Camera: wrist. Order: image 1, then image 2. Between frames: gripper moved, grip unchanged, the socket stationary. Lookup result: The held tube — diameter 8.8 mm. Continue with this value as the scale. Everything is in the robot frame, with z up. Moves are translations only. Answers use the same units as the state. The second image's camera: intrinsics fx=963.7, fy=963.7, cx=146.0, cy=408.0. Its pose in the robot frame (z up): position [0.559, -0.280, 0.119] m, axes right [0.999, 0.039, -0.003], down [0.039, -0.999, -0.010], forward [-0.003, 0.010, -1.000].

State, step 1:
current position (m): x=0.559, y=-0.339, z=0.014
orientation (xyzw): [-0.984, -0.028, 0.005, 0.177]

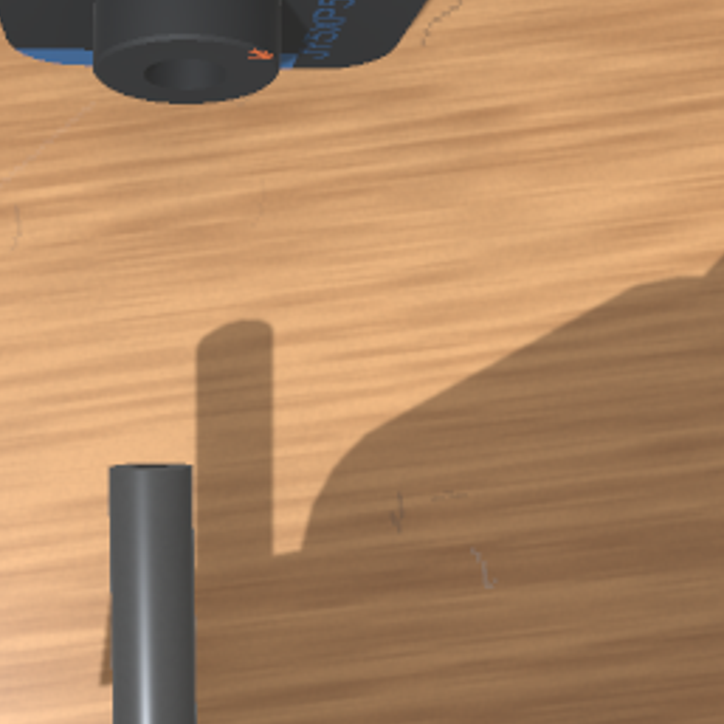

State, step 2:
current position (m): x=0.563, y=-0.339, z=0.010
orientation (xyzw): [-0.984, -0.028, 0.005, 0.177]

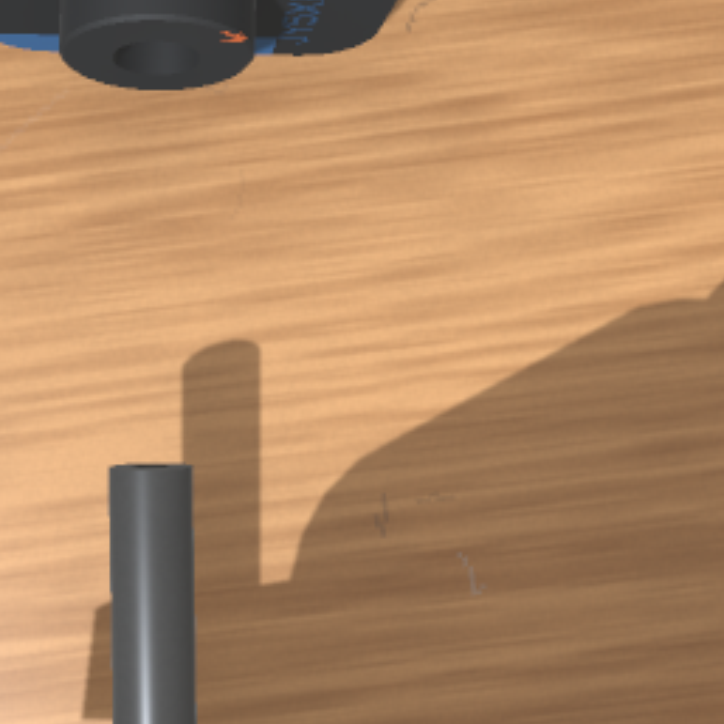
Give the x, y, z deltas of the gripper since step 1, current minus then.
x=0.004, y=0.000, z=-0.004
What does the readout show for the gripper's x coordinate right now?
0.563 m
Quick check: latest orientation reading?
[-0.984, -0.028, 0.005, 0.177]
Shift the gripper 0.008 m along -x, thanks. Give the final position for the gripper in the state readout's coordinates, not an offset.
x=0.555, y=-0.339, z=0.010
